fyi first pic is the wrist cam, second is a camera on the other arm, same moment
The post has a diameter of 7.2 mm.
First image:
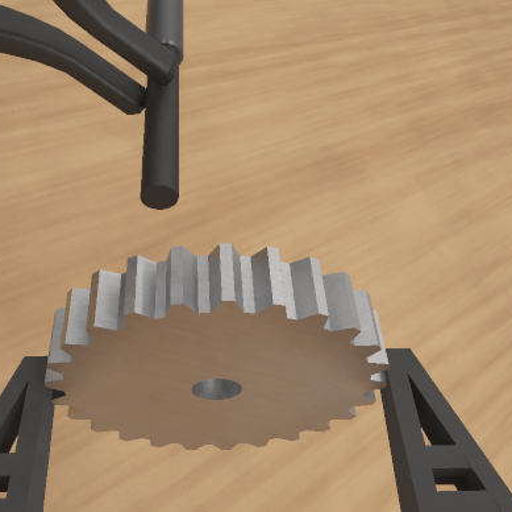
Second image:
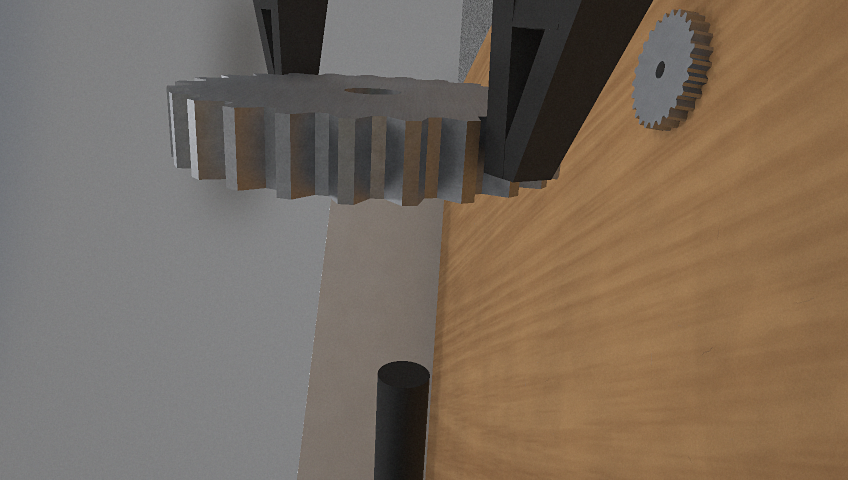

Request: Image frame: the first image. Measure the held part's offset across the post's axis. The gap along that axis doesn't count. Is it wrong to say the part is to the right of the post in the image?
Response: No

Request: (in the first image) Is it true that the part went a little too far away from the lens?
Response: No
